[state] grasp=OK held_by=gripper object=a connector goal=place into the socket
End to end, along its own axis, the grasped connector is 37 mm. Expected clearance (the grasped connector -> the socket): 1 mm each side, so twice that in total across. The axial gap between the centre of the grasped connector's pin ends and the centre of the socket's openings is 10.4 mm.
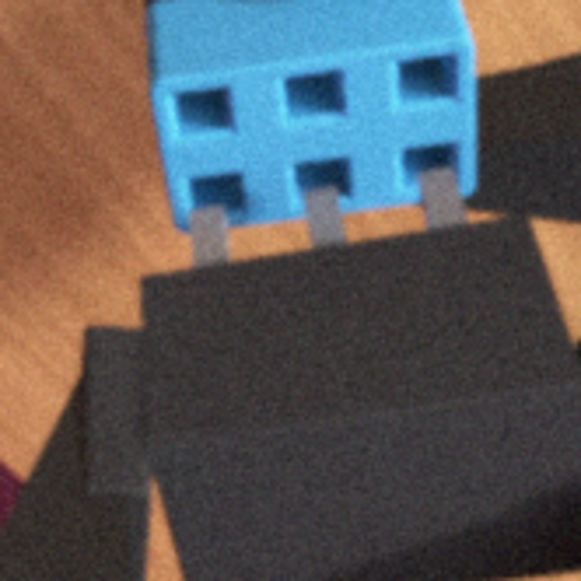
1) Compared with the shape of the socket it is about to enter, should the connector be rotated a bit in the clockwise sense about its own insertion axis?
Yes
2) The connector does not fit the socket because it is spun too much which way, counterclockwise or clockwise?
counterclockwise
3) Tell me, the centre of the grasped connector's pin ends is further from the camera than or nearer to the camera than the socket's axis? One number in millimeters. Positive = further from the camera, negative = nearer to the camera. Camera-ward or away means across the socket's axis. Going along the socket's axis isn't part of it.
6
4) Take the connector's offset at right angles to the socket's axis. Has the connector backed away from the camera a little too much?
Yes
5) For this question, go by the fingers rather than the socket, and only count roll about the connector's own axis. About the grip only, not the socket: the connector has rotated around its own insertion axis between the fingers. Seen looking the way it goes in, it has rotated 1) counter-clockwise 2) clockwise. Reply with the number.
1
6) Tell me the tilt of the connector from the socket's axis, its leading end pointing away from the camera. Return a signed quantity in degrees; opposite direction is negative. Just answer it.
3
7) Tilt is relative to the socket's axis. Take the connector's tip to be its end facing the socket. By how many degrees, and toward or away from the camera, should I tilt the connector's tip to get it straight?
3 degrees, toward the camera.
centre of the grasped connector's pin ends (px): (327, 245)
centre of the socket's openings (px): (316, 143)
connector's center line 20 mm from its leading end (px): (351, 376)
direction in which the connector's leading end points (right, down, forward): [0.00, -0.64, 0.77]
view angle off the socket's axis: 39°
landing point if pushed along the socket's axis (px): (316, 183)
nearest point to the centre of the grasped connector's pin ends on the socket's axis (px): (327, 204)
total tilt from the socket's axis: 3°
